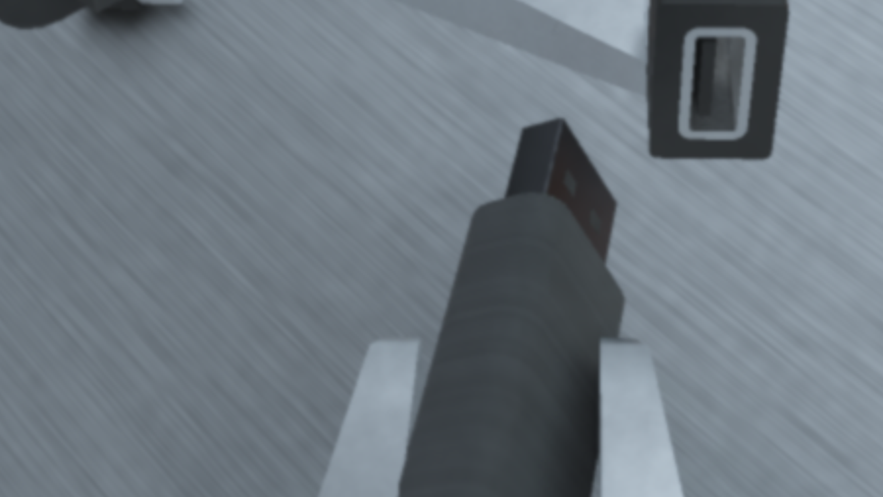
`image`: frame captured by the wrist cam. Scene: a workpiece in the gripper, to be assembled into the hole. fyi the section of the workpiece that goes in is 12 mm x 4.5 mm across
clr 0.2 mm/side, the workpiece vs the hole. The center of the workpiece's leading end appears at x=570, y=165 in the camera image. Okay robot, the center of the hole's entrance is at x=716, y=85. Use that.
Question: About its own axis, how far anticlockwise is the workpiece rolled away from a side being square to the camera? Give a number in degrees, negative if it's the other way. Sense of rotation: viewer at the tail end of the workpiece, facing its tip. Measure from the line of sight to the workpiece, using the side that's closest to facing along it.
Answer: 36
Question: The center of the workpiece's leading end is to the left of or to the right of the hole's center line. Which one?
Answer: left
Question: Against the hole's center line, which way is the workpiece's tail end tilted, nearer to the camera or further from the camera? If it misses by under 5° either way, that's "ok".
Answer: ok
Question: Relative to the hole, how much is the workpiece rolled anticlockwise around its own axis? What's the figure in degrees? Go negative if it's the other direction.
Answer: 27
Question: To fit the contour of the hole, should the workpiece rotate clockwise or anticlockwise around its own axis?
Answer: clockwise
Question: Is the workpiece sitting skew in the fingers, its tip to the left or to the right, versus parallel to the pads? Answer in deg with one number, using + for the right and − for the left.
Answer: 8
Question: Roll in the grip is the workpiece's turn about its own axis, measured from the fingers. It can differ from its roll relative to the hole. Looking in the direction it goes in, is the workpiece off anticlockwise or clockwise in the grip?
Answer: anticlockwise
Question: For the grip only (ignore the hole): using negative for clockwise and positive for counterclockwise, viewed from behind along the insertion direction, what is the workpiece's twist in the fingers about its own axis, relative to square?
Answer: 27°
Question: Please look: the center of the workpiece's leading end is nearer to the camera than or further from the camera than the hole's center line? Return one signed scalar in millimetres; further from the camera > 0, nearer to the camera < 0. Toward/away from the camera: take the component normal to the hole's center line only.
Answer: 1
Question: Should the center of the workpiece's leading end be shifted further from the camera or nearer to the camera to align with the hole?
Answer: nearer
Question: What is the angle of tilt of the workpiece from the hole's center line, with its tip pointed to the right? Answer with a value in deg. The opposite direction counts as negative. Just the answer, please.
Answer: 8
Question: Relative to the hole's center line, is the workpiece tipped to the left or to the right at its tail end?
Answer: left
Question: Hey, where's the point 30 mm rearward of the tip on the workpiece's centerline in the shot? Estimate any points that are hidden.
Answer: x=514, y=418
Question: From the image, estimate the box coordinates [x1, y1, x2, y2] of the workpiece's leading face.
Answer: [521, 114, 618, 212]
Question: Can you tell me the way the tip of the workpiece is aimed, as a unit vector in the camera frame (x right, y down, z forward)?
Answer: [0.15, -0.67, 0.73]
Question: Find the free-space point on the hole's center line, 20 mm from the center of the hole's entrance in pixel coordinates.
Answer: x=728, y=231
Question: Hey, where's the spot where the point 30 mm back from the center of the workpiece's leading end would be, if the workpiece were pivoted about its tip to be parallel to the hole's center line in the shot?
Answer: x=566, y=420
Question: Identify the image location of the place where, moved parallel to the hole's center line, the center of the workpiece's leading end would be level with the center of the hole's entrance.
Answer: x=571, y=97
